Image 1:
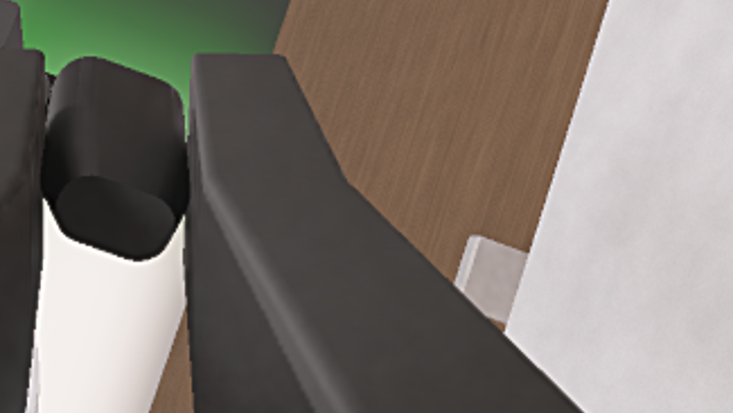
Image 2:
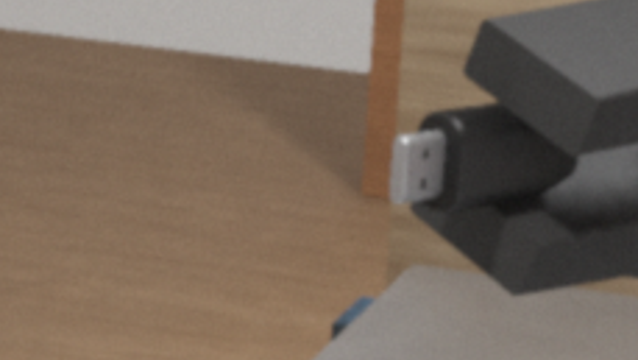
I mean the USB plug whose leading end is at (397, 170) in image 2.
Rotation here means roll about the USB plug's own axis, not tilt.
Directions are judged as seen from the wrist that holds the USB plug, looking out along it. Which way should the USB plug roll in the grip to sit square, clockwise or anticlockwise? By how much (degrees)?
Anticlockwise, 20°
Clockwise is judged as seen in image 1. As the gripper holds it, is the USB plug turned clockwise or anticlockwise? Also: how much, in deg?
Clockwise, 20°
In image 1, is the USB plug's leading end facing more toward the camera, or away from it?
Away
